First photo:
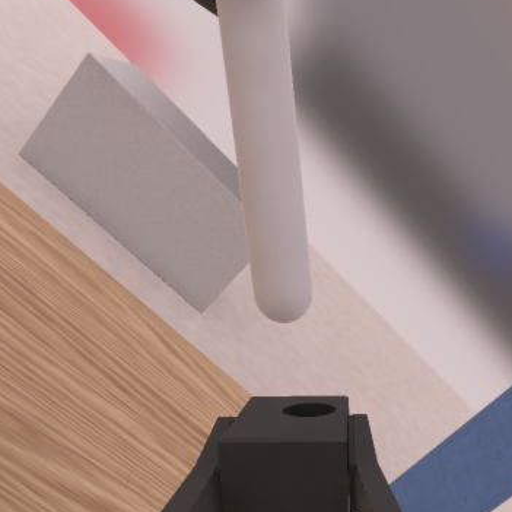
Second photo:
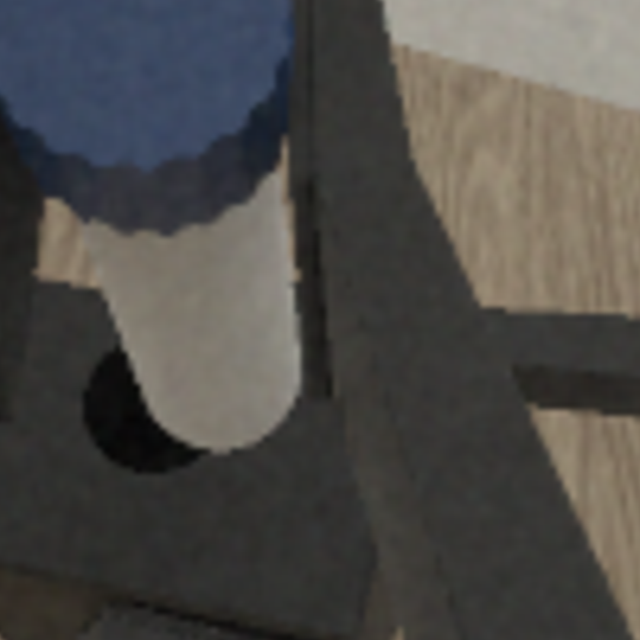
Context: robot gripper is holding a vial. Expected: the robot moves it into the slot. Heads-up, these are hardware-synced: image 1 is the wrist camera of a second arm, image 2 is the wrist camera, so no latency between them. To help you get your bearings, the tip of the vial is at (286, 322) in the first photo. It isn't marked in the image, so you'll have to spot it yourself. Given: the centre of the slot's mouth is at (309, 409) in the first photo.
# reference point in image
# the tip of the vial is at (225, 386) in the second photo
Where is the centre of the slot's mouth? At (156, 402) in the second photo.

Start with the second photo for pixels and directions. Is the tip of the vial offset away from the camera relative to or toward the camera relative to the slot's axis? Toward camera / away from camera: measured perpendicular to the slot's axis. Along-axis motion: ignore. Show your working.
The second photo: leading end at (225, 386), slot at (156, 402)
The first photo: leading end at (286, 322), slot at (309, 409)
Let g be the gap along the axis, d the offset away from the second photo's camera, and s the offset to the right in the second photo
s ≈ 7.4 mm
In the second photo it looks -1.0 mm out along the axis: 0.31 g + 0.95 d - 0.04 s = -1.0
In the first photo it looks 23.9 mm out along the axis: 0.97 g + 0.12 d - 0.23 s = 23.9
Solving: g = 27.6 mm, d = -9.7 mm
So: toward
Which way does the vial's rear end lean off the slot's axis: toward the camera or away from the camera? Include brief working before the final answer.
If it were straight, the vial would be seen about 18° from end-on
It's seen about 14° from end-on
Its rear end leans 18 - 14 = 4° toward the camera, so its leading end points away from the camera
So: toward
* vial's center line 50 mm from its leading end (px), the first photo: (263, 117)
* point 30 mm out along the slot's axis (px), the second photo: (125, 315)
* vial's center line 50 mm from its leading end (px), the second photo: (191, 246)
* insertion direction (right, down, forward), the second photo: [-0.02, 0.43, 0.90]
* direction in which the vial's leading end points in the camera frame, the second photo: [-0.05, 0.37, 0.93]
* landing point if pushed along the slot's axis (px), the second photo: (245, 461)
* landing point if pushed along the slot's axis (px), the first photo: (290, 420)
